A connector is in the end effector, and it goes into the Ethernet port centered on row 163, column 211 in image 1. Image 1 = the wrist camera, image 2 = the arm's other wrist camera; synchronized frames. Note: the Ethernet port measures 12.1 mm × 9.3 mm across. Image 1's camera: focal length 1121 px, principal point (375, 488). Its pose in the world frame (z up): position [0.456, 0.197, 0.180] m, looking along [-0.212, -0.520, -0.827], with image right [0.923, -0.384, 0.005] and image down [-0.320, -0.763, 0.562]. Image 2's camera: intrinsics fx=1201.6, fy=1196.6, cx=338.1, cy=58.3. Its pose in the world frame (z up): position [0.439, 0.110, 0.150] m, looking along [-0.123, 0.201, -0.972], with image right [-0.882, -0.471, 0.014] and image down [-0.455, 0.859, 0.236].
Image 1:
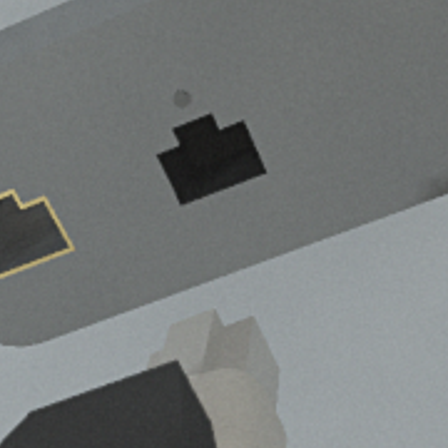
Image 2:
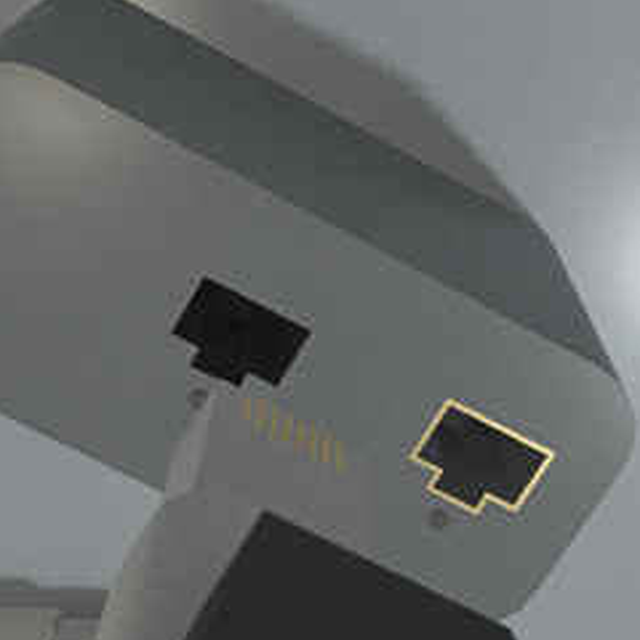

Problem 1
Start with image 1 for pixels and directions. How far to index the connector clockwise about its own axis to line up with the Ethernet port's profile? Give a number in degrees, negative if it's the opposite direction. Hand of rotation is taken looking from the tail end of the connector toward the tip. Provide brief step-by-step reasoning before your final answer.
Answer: Across its tip, its midline runs from (165, 379) to (267, 341)
Matched to the Ethernet port, that would run from (165, 379) to (267, 341)
So it's rolled about 0°
Answer: 0

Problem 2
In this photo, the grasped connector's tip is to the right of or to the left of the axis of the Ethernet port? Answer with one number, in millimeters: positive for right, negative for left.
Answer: 6.7

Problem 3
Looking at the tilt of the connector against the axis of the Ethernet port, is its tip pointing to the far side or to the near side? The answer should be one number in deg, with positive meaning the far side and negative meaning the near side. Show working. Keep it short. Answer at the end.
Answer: If it were straight, the connector would be seen about 29° from end-on
It's seen about 27° from end-on
Its tail end leans 29 - 27 = 2° to the near side, so its tip points to the far side
Answer: 2

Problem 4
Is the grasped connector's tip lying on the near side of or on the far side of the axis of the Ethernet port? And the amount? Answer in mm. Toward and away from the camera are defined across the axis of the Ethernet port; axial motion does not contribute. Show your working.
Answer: Image 1: tip at (216, 360), Ethernet port at (211, 163)
Image 2: tip at (271, 452), Ethernet port at (241, 332)
Let g be the gap along the axis, d the offset away from image 1's camera, and s the offset to the right in image 1
s ≈ 6.7 mm
In image 1 it looks 18.3 mm out along the axis: 0.33 g + 0.94 d - 0.06 s = 18.3
In image 2 it looks 7.8 mm out along the axis: 0.45 g - 0.42 d - 0.79 s = 7.8
Solving: g = 35.9 mm, d = 7.3 mm
Answer: Far side, 7.3 mm
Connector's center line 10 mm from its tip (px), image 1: (206, 406)
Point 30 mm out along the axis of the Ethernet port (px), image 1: (178, 257)
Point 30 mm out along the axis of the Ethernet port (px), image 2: (215, 514)
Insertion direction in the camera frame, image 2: [-0.01, -0.24, 0.97]
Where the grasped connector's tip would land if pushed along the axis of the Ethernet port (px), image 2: (286, 250)
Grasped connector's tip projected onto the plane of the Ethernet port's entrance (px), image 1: (246, 232)
